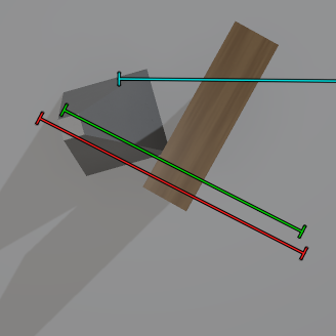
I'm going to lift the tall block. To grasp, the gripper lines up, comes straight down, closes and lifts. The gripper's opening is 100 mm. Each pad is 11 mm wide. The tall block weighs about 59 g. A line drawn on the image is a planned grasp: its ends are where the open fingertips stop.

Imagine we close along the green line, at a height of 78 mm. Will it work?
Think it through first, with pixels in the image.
Open fingertips: (63, 110) and (302, 231)
Way in: clear.
The fingers overlap it by 21 mm from their tips.
Width at the pads: 16 mm
Once gripped, the pads press on it head-on.
Weight: about 59 g
Center of mass: (216, 114), 24 mm horizontally from the middle of where it's gripped
The pads can hold that.
Answer: Yes.
